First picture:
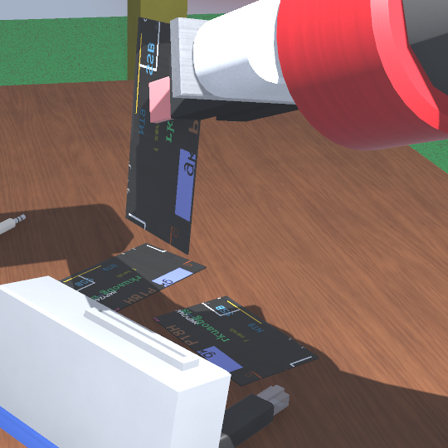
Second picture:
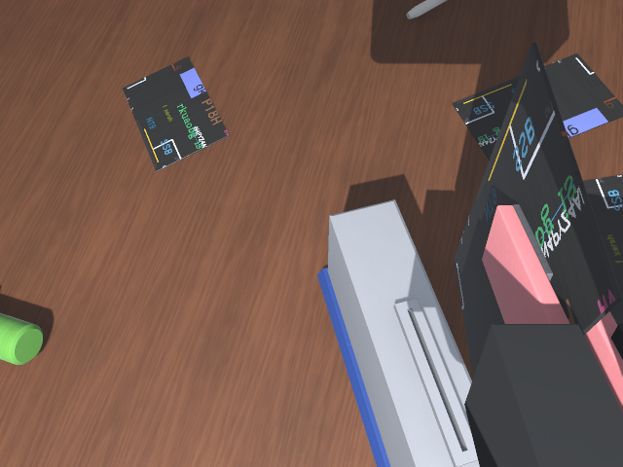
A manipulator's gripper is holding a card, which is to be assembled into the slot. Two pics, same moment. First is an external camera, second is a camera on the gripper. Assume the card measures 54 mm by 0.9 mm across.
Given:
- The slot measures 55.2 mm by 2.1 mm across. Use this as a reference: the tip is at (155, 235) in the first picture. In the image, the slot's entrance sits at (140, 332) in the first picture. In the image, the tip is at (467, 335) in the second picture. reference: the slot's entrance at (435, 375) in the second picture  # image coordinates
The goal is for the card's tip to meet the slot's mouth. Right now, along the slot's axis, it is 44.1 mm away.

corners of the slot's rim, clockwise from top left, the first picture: (97, 310), (101, 309), (186, 355), (182, 356)
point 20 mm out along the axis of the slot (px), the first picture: (145, 289)
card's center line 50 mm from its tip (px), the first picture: (164, 116)
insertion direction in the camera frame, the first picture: [-0.13, 0.92, 0.36]
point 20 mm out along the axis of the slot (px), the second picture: (446, 360)
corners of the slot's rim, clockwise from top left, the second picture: (407, 310), (412, 308), (467, 449), (462, 451)
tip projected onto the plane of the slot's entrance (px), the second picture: (439, 373)
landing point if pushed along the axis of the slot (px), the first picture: (142, 331)
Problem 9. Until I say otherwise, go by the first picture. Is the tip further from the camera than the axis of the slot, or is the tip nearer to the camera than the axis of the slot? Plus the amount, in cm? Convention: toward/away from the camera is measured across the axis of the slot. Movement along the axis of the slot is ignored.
further, 0.14 cm
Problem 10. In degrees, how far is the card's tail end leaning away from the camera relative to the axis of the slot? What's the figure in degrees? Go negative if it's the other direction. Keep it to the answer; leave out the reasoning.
+1.0
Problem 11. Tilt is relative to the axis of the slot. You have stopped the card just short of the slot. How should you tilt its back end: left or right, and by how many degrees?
Right, 3.2°
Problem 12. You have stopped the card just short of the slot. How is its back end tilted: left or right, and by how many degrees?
Left, 3.2°
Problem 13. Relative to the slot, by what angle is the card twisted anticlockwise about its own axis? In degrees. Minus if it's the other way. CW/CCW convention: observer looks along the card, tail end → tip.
-15.5
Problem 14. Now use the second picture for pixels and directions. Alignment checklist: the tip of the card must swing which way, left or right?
left
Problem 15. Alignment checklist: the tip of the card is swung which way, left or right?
right
